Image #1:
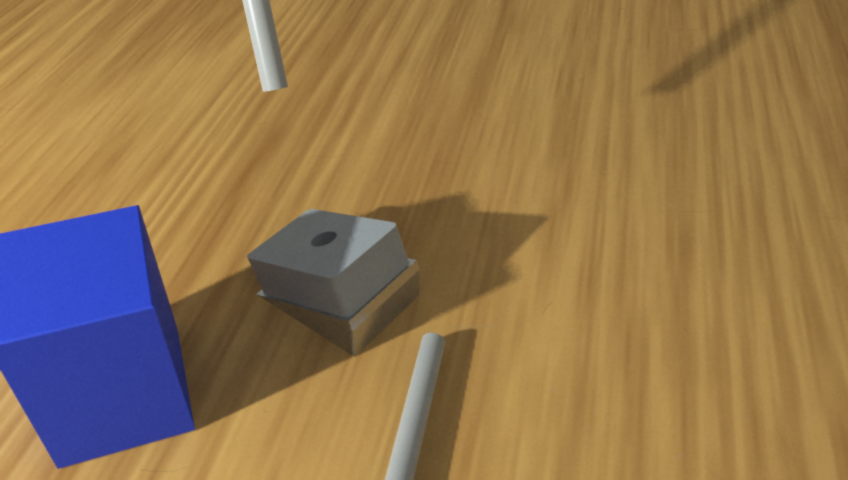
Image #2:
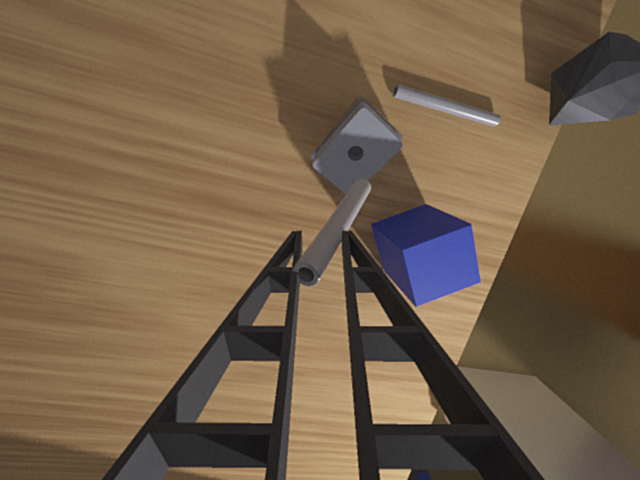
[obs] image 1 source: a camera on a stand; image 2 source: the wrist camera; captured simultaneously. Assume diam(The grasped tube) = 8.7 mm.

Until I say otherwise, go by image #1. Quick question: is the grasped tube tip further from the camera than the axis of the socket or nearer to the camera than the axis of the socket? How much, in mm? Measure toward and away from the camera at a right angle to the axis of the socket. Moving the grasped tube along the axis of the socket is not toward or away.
nearer, 3 mm

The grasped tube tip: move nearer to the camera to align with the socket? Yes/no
no

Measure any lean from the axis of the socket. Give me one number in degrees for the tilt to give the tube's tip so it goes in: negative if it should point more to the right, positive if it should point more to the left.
-9°

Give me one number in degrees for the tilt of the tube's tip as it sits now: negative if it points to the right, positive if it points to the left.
+9°

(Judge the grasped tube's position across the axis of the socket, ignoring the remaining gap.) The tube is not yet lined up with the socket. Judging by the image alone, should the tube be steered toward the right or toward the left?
Toward the left

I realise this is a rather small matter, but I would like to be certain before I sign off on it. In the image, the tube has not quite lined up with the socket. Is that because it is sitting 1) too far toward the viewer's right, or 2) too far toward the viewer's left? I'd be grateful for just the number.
1

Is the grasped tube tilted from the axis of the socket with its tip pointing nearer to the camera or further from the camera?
nearer
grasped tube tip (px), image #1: [275, 89]
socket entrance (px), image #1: [323, 238]
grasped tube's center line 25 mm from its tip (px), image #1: [259, 13]
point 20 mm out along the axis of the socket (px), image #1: [305, 193]
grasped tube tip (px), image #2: [362, 186]
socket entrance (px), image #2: [355, 153]
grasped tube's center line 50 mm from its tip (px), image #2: [335, 228]
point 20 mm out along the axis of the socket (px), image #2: [356, 164]
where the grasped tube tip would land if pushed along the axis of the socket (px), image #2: [358, 147]
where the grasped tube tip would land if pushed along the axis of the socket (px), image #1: [333, 238]

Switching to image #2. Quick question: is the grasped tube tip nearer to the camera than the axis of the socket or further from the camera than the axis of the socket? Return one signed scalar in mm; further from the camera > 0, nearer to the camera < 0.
-4

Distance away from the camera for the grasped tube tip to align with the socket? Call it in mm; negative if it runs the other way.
4

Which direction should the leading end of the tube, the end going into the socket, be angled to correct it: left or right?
left

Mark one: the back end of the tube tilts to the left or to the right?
left
